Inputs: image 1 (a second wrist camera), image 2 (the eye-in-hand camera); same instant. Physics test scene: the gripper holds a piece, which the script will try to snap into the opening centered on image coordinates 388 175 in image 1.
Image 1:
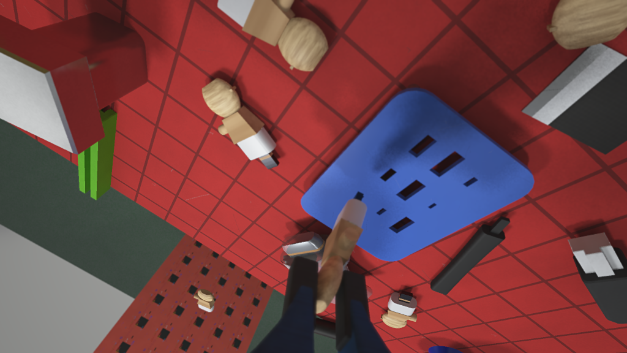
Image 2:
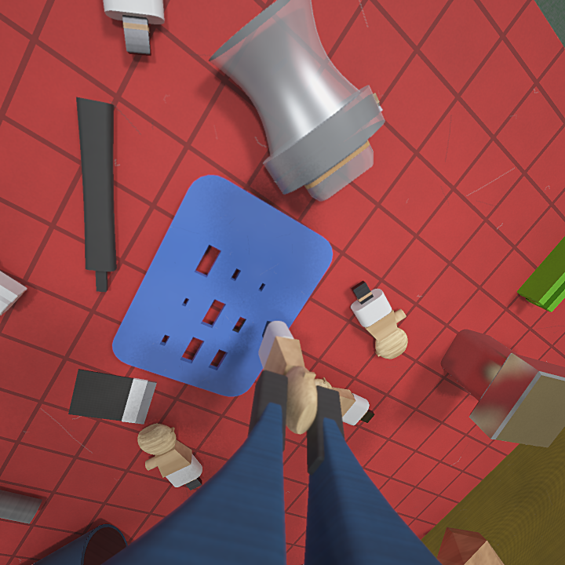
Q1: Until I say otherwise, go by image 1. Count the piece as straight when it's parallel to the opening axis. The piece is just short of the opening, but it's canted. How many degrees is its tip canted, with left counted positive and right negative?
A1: -3°
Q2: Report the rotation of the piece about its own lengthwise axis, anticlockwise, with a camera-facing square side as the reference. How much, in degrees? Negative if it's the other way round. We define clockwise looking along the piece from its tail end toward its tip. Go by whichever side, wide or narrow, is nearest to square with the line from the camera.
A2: -10
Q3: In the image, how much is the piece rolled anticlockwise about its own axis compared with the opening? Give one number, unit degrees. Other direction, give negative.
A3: 12
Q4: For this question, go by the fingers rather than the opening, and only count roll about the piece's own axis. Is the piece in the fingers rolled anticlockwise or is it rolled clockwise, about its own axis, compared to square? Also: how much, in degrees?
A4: Anticlockwise, 2 degrees
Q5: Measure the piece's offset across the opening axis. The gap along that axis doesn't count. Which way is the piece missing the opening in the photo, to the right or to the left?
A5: It's missing it to the left.
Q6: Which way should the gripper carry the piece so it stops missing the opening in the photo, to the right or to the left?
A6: It should carry it to the right.
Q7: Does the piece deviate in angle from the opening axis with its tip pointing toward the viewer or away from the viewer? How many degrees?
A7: 0 degrees
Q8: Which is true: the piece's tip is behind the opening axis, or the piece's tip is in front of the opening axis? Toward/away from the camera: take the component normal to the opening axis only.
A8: Behind
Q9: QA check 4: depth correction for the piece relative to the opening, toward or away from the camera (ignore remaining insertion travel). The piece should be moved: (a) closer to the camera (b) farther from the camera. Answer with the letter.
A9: a
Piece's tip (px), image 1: [357, 197]
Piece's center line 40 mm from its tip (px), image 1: [325, 286]
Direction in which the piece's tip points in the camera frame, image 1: [0.35, -0.62, 0.70]
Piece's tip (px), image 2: [267, 328]
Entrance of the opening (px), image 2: [239, 324]
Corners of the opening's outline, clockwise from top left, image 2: [240, 316], [246, 319], [238, 332], [231, 330]
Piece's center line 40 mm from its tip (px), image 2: [298, 400]
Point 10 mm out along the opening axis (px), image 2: [241, 337]
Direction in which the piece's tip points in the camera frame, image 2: [-0.26, -0.37, 0.89]
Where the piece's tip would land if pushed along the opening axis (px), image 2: [262, 313]
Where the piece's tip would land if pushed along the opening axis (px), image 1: [362, 177]
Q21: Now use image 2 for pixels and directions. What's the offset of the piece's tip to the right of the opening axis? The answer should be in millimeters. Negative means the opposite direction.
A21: 11
